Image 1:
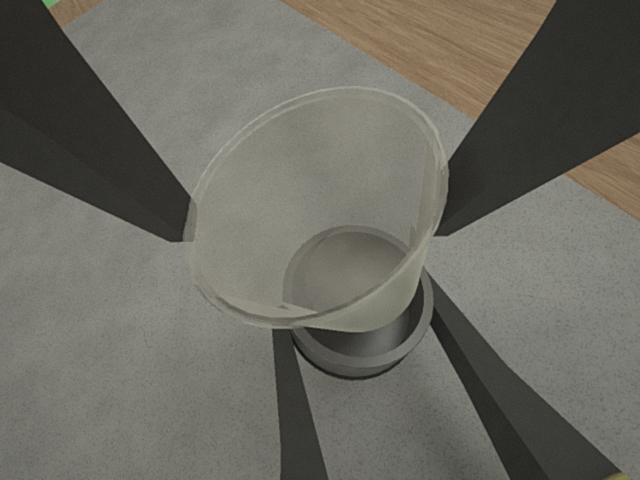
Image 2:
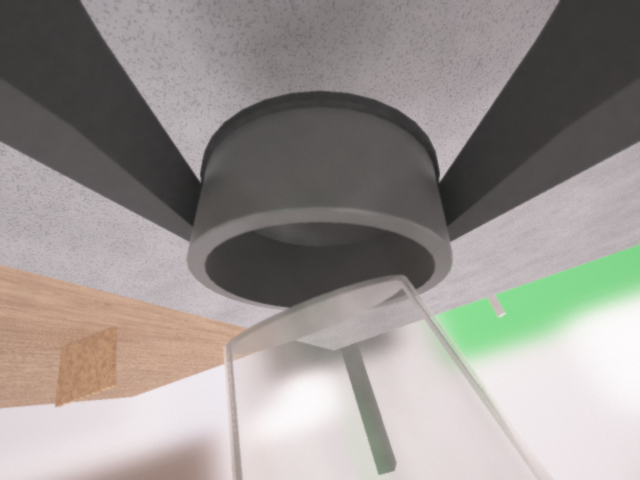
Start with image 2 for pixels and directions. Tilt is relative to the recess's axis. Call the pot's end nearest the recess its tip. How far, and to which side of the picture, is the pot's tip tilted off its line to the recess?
21° to the left

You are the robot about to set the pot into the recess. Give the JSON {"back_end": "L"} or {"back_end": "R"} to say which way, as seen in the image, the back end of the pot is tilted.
{"back_end": "R"}

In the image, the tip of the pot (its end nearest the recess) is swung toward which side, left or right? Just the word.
left

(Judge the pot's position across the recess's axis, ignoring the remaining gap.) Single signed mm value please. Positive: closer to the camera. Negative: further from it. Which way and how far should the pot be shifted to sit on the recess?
3.4

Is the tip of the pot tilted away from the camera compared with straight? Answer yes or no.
no

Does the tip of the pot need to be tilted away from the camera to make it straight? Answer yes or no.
yes

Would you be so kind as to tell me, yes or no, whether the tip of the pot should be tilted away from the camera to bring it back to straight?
Yes
